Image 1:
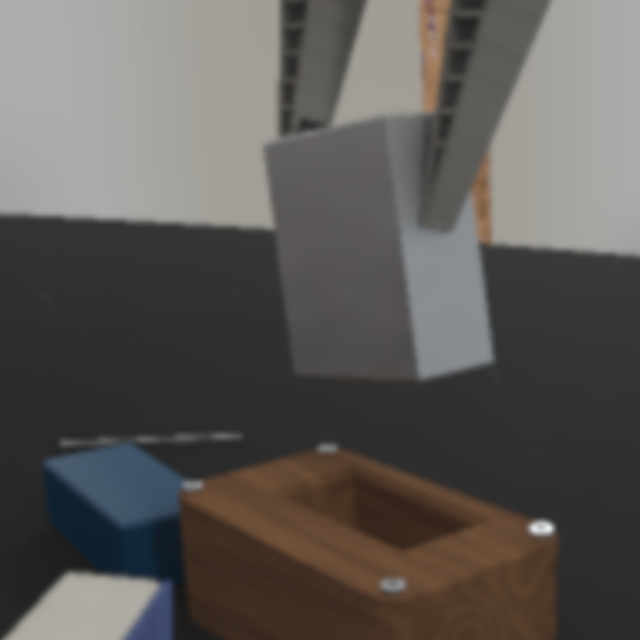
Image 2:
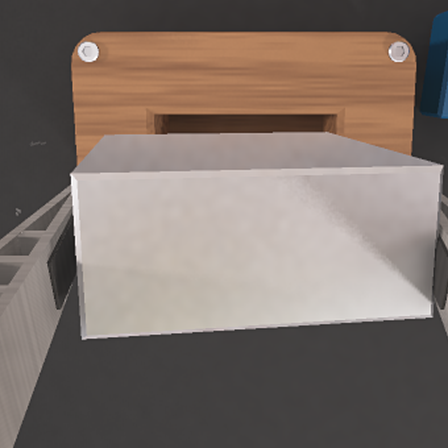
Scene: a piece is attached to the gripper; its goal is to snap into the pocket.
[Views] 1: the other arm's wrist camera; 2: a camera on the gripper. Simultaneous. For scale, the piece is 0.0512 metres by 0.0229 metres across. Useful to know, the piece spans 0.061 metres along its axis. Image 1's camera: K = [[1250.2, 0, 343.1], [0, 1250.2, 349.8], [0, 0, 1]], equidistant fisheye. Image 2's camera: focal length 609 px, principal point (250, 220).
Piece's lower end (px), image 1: (390, 370)
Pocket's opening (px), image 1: (376, 504)
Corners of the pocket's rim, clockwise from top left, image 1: (278, 490), (352, 469), (482, 519), (404, 547)
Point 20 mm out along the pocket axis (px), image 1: (373, 431)
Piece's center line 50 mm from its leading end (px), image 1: (363, 170)
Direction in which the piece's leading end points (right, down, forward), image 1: [0.13, 0.98, 0.11]
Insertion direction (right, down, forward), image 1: [0.05, 0.97, 0.24]
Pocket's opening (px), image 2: (245, 157)
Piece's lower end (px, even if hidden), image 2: (219, 182)
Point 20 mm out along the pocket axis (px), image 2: (244, 166)
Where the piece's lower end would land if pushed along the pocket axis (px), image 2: (225, 162)
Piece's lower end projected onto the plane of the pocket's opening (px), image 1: (395, 509)

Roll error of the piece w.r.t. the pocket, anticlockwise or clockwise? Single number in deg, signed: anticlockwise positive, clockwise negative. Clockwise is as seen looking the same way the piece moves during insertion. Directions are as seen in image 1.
0

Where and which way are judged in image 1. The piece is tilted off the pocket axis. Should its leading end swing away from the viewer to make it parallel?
Yes

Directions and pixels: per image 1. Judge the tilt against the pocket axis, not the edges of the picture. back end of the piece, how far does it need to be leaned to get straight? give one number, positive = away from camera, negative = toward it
-7°

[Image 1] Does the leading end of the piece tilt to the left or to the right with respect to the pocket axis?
Right

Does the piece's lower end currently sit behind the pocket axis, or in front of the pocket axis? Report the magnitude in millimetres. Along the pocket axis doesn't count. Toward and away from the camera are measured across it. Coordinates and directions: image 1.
In front, 3.7 mm

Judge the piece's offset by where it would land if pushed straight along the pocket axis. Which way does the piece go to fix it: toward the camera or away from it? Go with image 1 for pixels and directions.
Away from the camera, 3.7 mm.

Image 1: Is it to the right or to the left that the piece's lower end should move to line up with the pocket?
Left

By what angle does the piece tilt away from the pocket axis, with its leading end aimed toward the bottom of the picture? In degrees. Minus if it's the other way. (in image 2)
0

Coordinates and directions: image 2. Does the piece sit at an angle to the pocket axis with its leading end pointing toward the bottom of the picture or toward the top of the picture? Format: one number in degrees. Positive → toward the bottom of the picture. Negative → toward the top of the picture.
0
